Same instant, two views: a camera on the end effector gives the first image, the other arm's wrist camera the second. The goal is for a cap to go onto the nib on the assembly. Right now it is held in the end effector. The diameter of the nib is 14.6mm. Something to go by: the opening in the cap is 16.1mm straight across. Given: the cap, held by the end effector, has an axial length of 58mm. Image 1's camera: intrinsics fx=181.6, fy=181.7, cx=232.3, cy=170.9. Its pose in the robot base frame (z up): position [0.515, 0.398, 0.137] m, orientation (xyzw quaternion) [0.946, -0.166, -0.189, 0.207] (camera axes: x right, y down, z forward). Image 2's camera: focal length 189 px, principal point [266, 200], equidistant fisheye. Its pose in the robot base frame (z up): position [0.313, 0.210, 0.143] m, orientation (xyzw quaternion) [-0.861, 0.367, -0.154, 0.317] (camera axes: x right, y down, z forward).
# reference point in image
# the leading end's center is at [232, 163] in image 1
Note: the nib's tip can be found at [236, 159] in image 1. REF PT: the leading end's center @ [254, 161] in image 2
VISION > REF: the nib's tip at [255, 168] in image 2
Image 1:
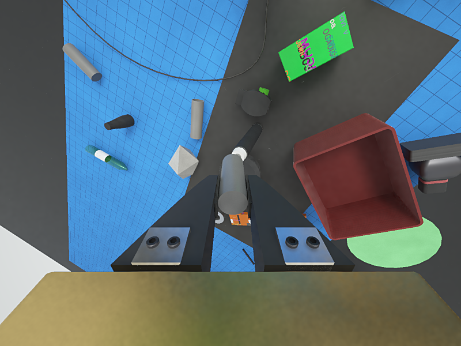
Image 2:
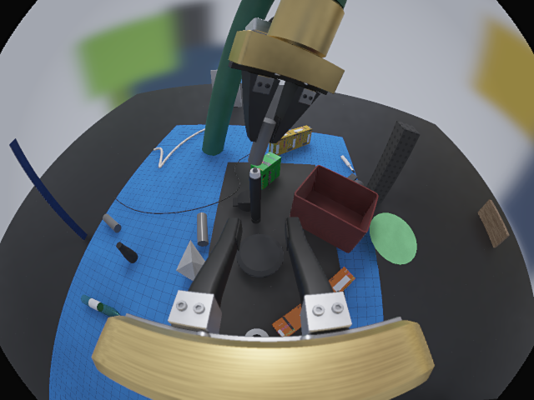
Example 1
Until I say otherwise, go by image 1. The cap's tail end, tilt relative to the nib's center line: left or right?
right
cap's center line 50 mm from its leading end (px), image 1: [232, 196]
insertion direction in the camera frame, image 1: [0.29, -0.45, 0.84]
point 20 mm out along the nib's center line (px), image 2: [254, 155]
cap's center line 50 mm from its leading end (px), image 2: [266, 126]
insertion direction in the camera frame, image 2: [-0.03, 0.66, 0.75]
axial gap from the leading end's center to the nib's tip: 10.5 mm
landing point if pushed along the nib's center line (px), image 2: [254, 168]
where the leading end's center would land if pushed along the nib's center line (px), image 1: [235, 158]
